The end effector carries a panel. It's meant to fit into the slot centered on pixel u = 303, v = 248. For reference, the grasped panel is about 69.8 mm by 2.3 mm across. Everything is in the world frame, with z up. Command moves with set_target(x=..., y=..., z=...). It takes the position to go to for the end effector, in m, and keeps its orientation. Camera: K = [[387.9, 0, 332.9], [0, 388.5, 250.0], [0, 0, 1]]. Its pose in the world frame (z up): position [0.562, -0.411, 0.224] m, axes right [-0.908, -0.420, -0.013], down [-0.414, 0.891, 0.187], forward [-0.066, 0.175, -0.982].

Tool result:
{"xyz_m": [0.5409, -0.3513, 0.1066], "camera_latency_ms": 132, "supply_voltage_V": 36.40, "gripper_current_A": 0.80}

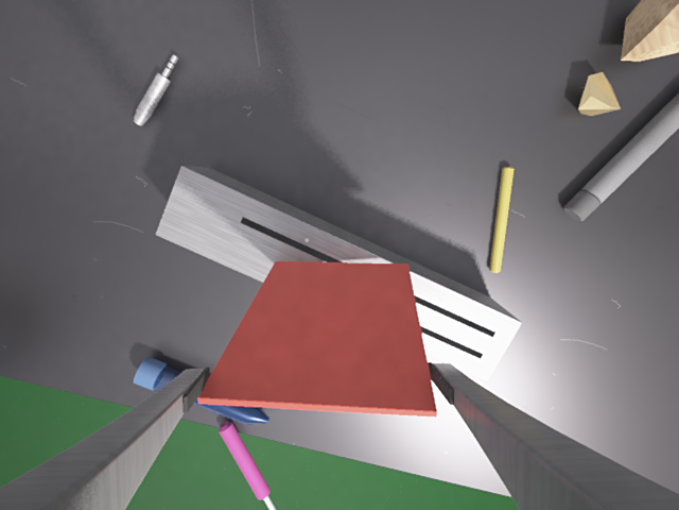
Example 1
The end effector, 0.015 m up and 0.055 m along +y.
set_target(x=0.5409, y=-0.2963, z=0.1216)
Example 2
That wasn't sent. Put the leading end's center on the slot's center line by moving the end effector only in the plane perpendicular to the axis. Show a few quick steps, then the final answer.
Now at [0.5409, -0.3513, 0.1066]
Move by [0.0214, 0.0010, 0.0000]
x: 0.5409 + 0.0214 = 0.5623
y: -0.3513 + 0.0010 = -0.3503
z: 0.1066 + 0.0000 = 0.1066
Final answer: set_target(x=0.5623, y=-0.3503, z=0.1066)
